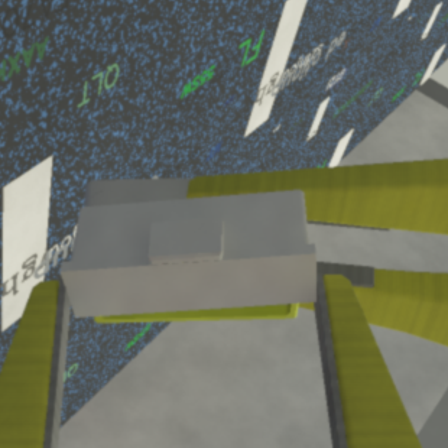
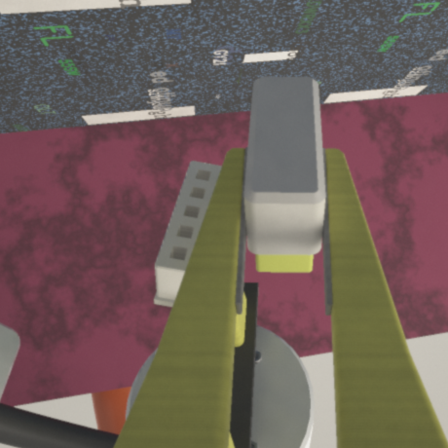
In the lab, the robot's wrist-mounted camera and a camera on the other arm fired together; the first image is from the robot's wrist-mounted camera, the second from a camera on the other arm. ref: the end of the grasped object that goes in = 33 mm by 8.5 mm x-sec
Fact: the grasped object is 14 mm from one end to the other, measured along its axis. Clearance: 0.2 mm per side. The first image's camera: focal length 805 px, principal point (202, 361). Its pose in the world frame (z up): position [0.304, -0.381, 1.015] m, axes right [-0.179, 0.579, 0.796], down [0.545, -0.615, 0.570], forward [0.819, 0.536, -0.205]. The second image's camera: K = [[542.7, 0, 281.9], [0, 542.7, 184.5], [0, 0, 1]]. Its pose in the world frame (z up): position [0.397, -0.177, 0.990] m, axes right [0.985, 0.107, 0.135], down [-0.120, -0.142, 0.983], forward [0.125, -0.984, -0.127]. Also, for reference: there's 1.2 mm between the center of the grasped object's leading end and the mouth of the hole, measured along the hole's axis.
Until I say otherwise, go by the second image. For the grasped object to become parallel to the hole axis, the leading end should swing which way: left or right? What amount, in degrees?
Left, 7 degrees
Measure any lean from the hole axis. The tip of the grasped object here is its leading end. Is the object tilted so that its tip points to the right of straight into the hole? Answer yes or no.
yes
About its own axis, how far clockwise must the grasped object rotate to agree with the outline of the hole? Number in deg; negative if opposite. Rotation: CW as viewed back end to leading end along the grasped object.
6
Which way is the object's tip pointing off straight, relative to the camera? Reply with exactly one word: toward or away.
toward
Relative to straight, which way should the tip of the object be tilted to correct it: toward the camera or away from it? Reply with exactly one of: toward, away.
away
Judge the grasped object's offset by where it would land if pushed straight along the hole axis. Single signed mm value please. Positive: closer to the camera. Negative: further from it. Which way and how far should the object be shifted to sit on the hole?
2.8
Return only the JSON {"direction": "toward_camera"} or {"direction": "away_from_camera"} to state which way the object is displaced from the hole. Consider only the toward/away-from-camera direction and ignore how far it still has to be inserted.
{"direction": "away_from_camera"}
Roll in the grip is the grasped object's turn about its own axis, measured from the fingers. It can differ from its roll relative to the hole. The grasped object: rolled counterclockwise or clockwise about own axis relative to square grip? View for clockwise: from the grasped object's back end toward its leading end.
Counterclockwise
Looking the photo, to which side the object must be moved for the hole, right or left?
Right
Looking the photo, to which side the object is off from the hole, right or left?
Left
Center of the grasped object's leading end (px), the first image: (193, 220)
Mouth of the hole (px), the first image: (195, 302)
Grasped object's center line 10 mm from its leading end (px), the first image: (191, 265)
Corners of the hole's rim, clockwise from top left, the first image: (95, 288), (294, 284), (289, 315), (101, 319)
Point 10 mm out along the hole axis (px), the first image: (196, 350)
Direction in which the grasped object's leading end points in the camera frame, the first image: [0.02, -0.76, 0.65]
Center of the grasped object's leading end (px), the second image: (191, 211)
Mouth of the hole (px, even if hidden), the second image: (284, 209)
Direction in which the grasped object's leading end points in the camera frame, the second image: [0.13, -0.67, -0.73]
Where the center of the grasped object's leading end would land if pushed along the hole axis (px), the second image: (191, 208)
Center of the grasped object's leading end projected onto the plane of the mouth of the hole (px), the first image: (193, 214)
